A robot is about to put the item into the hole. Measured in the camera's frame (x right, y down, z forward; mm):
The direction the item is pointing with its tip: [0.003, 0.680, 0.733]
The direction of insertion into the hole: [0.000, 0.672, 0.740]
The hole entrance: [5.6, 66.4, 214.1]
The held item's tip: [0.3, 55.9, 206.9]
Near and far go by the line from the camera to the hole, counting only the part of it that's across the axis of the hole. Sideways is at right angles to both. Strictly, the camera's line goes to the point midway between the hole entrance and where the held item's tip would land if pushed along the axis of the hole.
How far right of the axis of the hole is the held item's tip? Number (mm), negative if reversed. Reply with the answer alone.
-5.4

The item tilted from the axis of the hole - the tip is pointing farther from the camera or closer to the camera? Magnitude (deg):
closer, 1 degree

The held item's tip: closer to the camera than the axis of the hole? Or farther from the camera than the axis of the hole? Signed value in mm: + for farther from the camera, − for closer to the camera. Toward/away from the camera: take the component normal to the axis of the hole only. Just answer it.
2.8

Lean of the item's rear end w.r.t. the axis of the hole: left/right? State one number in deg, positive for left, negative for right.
0
